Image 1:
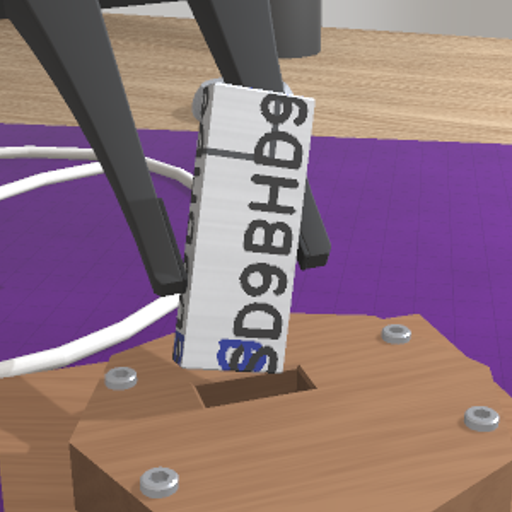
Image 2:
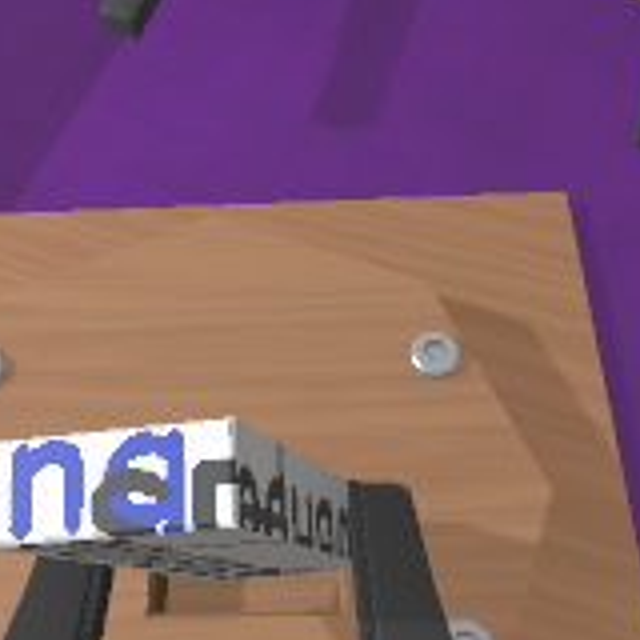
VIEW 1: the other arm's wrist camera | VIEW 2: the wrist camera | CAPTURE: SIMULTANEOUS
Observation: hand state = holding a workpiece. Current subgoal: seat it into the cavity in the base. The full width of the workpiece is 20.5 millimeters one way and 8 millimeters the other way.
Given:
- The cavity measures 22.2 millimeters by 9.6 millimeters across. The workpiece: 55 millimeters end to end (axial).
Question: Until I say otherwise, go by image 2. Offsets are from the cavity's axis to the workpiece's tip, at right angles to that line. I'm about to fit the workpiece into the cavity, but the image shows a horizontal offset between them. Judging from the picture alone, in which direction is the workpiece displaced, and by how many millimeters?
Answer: Right, 6.0 mm.
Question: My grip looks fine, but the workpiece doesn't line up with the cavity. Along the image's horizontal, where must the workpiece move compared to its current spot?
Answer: To the left of it.
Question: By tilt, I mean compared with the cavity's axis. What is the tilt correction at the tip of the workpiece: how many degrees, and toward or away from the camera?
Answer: 13° toward the camera
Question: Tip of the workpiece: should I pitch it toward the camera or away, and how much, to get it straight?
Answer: Toward, 13°
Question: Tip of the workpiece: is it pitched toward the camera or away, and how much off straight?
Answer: Away, 13°
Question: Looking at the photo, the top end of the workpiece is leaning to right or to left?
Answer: left
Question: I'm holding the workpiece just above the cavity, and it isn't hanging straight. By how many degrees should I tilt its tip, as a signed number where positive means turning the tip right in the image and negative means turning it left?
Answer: -15°
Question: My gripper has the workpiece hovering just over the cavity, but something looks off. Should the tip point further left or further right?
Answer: Further left.
